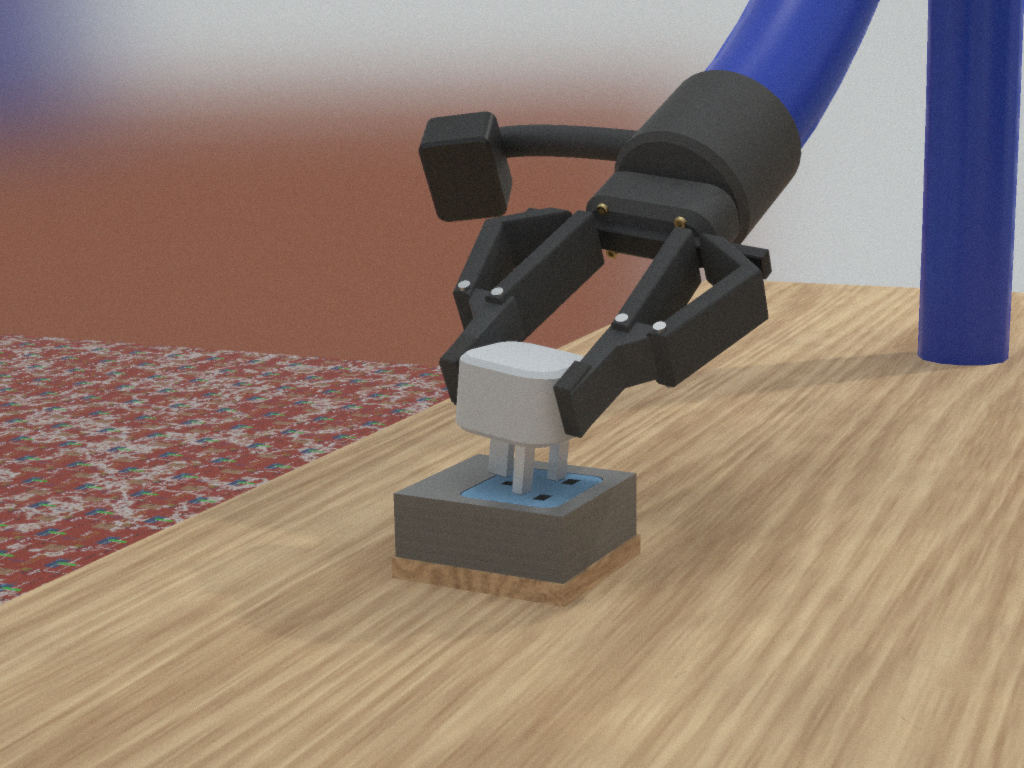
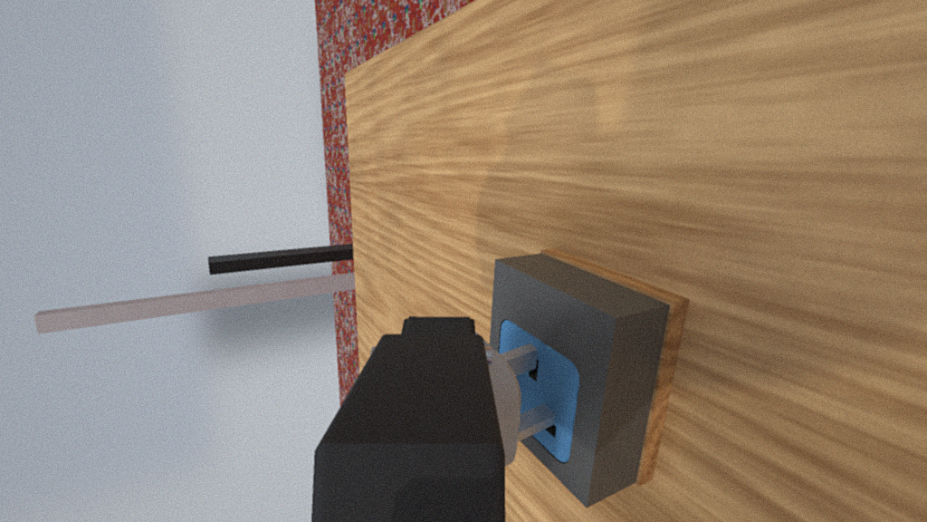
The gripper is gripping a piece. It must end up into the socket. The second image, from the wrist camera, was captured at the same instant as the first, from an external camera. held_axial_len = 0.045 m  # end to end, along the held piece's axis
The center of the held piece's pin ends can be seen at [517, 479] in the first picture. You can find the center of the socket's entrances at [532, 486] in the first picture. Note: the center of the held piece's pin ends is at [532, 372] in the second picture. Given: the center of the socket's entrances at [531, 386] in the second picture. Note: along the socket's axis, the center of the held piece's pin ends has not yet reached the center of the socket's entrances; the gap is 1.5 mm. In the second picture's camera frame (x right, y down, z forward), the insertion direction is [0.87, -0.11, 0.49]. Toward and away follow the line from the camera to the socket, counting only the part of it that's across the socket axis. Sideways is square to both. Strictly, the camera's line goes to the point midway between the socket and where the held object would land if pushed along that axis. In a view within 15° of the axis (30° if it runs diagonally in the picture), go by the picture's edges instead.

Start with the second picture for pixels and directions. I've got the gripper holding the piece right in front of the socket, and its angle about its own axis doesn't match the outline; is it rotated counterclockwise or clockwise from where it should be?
It's rotated 6° clockwise from where it should be.
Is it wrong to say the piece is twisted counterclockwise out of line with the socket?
Yes
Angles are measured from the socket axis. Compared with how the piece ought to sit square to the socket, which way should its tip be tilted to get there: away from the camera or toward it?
Away from the camera
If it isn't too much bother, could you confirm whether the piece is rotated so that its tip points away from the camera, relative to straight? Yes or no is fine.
No
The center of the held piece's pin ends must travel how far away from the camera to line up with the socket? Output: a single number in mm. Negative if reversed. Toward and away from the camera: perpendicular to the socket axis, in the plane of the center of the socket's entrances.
5.2
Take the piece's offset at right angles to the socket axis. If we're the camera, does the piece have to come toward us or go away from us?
away from us
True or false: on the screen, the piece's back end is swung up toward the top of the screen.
False
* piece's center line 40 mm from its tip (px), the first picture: [526, 370]
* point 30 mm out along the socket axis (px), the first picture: [531, 403]
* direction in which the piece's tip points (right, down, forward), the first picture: [-0.08, 0.96, 0.25]
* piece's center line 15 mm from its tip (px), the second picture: [497, 386]
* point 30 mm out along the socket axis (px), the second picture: [459, 409]
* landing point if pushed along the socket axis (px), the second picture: [535, 371]
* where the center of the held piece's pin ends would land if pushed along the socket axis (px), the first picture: [517, 483]
